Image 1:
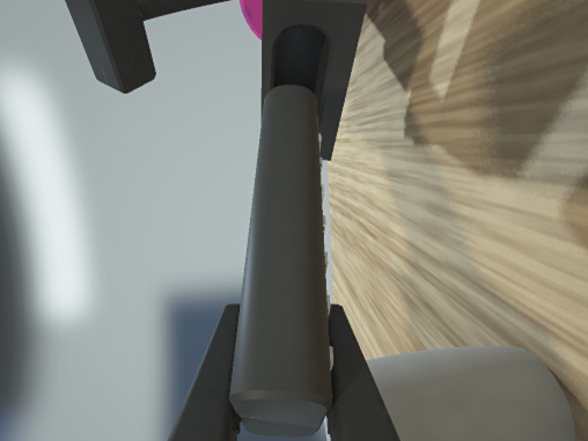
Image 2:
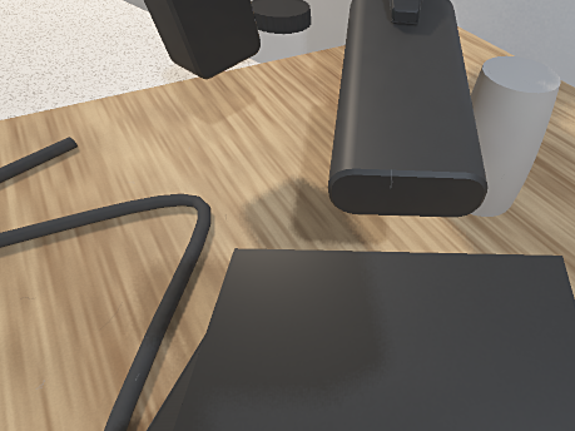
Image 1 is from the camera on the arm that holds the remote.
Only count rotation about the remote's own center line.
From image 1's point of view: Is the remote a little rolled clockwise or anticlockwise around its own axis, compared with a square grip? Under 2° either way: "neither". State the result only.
neither

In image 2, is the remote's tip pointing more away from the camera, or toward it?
Toward

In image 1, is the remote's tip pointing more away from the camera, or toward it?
Away
